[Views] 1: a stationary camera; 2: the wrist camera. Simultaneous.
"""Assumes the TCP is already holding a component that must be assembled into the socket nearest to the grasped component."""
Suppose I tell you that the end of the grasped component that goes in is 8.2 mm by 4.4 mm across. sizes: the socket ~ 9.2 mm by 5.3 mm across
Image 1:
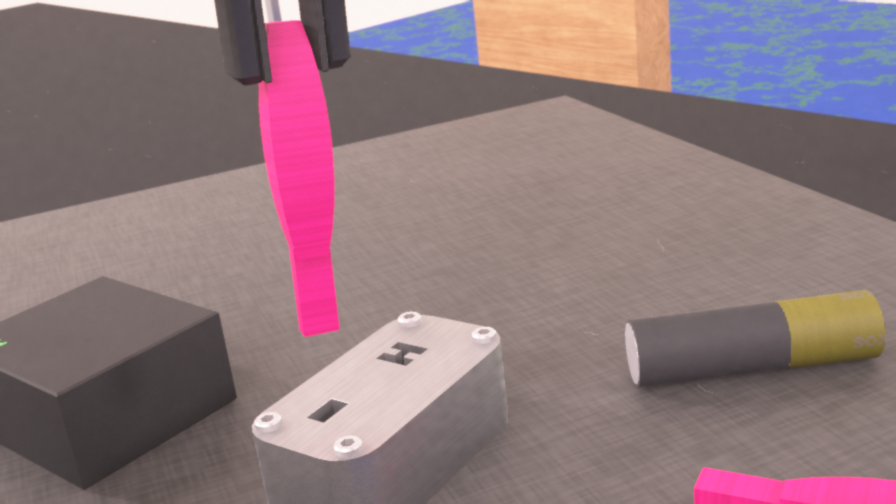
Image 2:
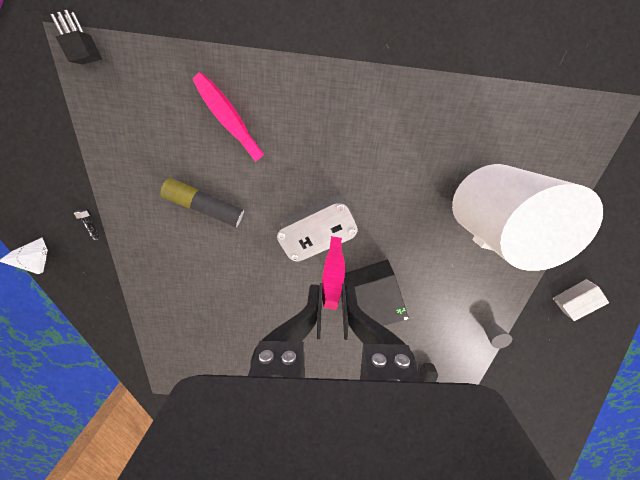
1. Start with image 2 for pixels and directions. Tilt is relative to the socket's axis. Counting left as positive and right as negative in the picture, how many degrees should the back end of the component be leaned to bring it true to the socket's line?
-5°
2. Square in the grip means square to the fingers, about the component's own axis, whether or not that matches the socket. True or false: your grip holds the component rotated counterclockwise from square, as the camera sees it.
False
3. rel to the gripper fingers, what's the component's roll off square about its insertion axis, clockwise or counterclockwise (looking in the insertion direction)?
clockwise
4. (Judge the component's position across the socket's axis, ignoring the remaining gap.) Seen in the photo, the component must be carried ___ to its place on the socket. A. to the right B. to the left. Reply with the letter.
A
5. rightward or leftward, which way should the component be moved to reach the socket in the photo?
rightward
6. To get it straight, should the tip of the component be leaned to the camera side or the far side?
Lean it 5° to the far side.
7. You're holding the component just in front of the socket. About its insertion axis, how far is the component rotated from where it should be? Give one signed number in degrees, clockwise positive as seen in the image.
+35°
